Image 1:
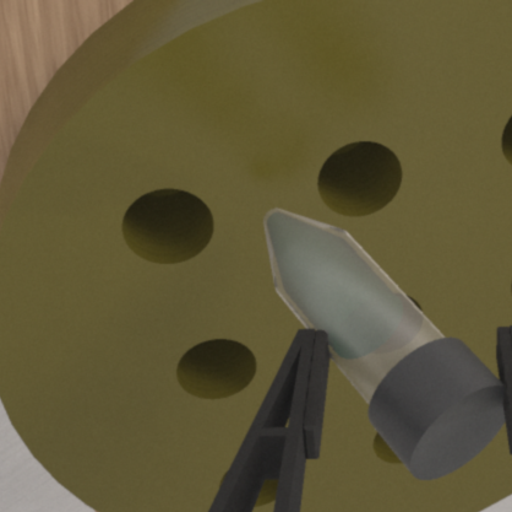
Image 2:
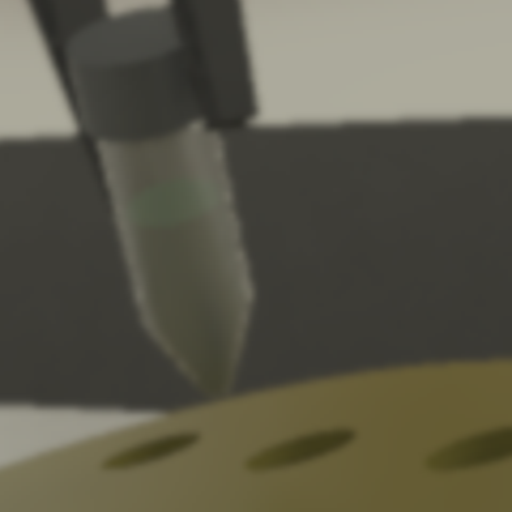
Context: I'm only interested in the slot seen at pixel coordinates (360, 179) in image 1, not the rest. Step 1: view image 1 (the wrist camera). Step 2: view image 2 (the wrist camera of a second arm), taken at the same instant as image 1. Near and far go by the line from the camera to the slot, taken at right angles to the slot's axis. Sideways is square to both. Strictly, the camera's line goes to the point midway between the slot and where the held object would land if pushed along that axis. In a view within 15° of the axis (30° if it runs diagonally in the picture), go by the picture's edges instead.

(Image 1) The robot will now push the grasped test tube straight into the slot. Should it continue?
No. Tilt the grasped test tube's rear end 17 degrees left and 14 degrees towards the camera, pivoting on its tip. Move the grasped test tube 19 mm right and 5 mm away from the camera. Then guide it straight in.
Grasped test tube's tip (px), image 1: [273, 217]
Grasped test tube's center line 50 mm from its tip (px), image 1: [420, 385]
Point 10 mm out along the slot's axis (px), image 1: [371, 204]
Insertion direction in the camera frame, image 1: [-0.28, -0.59, 0.76]
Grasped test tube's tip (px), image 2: [217, 390]
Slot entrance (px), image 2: [300, 449]
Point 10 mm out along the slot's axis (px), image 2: [282, 387]
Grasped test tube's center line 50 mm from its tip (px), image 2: [151, 108]
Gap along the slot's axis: 9 mm
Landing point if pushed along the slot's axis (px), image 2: [234, 445]
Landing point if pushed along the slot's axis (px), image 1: [265, 193]
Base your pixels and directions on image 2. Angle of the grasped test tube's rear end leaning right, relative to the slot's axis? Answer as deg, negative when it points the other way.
2
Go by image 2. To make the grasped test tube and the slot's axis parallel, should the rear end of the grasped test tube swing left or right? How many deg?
Left, 2 degrees
